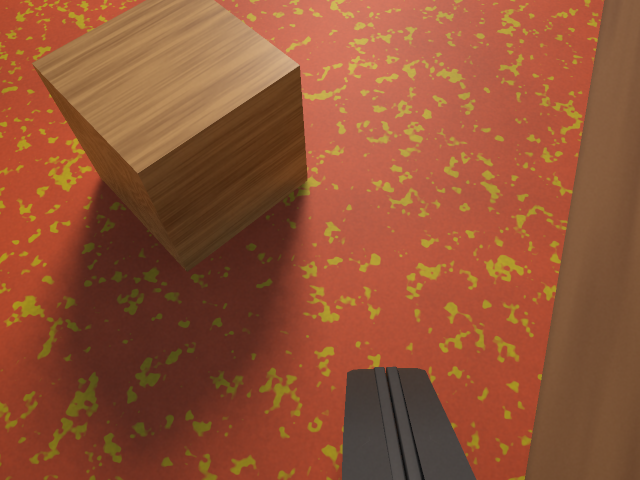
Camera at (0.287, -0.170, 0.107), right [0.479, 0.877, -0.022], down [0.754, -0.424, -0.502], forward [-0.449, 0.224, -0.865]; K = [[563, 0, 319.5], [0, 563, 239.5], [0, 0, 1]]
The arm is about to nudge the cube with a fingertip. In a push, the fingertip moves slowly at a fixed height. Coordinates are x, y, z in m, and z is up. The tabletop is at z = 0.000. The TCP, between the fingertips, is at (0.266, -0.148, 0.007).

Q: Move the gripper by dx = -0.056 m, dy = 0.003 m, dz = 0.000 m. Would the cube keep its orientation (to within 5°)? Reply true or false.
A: false
